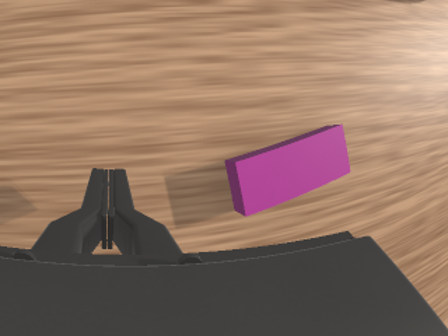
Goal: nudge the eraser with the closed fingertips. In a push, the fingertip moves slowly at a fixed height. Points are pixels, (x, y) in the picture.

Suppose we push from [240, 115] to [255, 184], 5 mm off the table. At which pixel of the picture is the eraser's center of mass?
[292, 167]

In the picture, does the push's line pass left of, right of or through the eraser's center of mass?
Left of it

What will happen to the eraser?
It slides, and turns counterclockwise by about 40° (seen from above).
